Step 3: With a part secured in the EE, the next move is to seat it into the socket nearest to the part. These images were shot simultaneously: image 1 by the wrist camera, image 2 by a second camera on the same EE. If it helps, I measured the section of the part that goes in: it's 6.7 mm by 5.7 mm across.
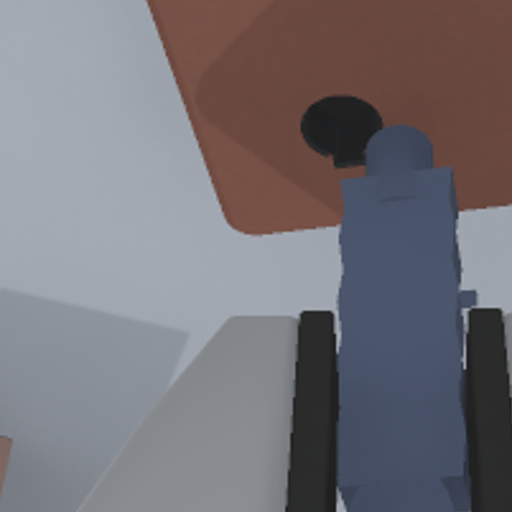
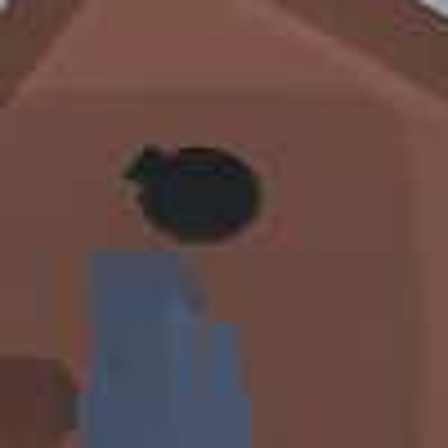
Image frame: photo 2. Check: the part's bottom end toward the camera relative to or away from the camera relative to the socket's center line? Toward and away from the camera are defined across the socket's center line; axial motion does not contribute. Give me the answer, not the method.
Away
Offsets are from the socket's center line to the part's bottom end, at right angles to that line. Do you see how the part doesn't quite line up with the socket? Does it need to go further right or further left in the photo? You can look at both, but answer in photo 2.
It needs to go further right.
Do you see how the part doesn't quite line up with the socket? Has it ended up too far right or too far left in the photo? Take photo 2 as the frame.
It's ended up too far left.
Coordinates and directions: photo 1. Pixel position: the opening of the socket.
(342, 128)
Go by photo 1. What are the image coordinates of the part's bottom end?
(399, 149)
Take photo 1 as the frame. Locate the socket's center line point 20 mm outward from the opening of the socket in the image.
(338, 300)
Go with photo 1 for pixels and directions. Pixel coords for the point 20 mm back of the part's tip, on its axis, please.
(402, 329)
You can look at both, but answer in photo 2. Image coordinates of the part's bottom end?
(149, 287)
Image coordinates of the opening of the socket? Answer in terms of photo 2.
(199, 195)
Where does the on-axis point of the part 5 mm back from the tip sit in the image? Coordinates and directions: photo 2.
(156, 359)
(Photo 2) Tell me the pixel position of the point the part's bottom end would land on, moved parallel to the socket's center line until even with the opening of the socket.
(146, 245)
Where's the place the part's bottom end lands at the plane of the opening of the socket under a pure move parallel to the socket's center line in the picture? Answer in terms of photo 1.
(398, 125)
